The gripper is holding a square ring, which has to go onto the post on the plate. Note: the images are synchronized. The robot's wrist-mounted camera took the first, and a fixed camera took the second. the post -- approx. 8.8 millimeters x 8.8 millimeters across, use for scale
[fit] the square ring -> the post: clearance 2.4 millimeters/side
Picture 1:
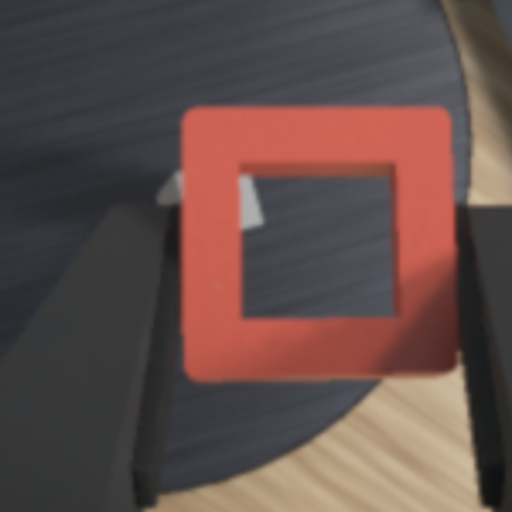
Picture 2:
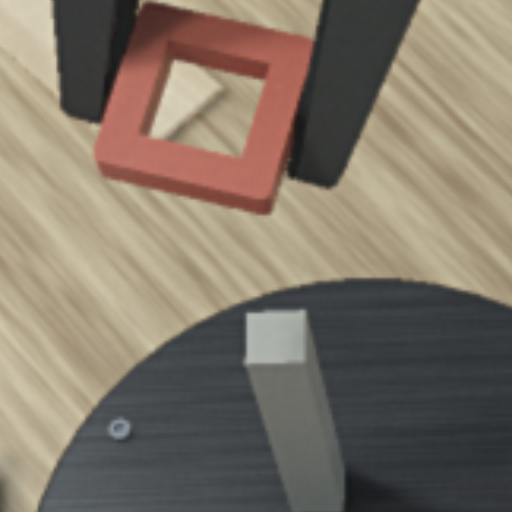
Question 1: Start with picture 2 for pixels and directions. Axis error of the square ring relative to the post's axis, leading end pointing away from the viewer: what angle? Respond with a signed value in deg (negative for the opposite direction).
10.3

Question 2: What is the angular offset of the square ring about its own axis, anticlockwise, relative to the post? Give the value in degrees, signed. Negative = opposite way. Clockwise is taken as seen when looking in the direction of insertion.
-15.6

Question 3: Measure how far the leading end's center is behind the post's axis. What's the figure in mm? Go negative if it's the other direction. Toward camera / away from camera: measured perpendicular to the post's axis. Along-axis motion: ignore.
8

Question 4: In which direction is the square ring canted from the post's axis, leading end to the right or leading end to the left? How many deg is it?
Left, 0.6°

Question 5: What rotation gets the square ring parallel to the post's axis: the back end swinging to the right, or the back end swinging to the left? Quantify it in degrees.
Left, 0.6°

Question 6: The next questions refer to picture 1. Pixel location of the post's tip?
(219, 198)

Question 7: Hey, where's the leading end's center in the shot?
(316, 249)

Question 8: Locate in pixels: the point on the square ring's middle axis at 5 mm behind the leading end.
(319, 240)

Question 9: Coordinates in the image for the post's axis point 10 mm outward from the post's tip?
(227, 194)

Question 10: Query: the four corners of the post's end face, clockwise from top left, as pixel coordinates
(174, 173), (244, 154), (263, 223), (194, 242)

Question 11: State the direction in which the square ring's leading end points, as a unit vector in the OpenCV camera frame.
[-0.06, 0.18, 0.98]

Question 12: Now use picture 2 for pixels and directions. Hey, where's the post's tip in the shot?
(275, 337)

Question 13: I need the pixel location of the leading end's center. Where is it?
(209, 117)

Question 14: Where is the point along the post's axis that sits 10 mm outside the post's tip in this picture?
(266, 303)

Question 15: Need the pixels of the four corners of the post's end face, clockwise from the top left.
(247, 312), (305, 310), (304, 361), (245, 364)

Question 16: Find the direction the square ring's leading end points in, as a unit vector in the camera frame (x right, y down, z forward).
[0.01, 0.29, 0.96]

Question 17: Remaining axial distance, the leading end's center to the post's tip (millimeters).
45 mm

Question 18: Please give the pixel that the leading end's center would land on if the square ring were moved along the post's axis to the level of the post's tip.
(258, 292)

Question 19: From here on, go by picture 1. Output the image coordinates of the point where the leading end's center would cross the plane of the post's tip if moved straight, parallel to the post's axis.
(258, 254)

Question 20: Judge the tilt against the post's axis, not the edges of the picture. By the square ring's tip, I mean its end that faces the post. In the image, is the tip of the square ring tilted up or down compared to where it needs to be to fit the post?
down
